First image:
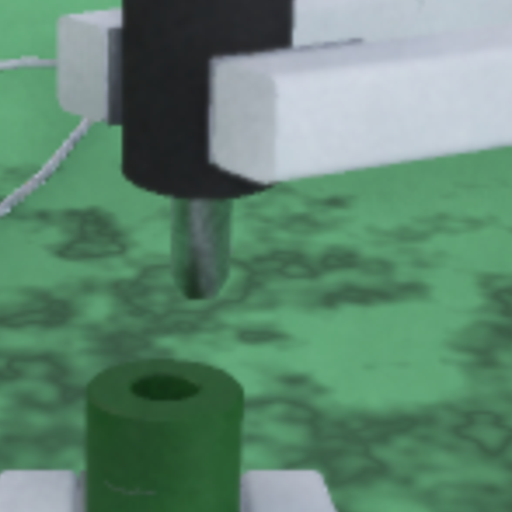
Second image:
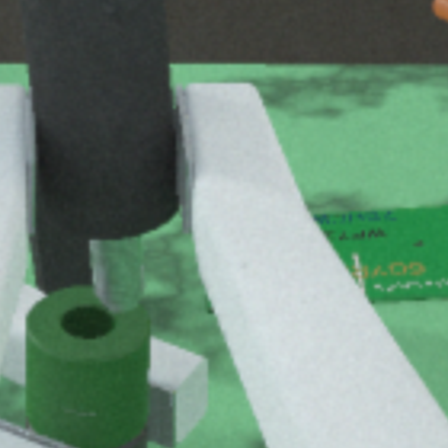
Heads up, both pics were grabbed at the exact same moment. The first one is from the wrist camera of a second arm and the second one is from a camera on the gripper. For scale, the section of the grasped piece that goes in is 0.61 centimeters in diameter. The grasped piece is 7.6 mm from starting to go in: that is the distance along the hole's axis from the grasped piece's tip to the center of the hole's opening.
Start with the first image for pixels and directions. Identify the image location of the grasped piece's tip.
[199, 291]
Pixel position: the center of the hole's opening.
[164, 386]
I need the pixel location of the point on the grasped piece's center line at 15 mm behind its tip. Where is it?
[203, 151]
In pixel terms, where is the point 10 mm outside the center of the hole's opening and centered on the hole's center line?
[166, 291]
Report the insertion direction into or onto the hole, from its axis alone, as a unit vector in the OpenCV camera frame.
[0.00, 0.91, 0.42]
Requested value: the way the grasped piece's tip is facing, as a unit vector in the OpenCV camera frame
[0.00, 0.86, 0.52]
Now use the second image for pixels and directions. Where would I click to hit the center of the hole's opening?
[87, 321]
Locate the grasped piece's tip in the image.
[121, 302]
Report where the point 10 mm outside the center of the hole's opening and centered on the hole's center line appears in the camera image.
[88, 254]
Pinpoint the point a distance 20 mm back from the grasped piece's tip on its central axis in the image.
[106, 154]
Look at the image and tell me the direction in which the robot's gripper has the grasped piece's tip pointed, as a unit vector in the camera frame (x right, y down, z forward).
[0.11, 0.92, 0.37]
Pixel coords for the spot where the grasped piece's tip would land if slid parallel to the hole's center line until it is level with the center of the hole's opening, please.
[120, 354]
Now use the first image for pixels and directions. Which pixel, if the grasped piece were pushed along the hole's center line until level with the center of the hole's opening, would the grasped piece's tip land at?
[197, 361]
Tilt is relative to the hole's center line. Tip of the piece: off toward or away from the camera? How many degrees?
Away, 6.5°
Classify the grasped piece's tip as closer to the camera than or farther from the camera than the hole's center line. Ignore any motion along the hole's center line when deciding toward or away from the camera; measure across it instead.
farther
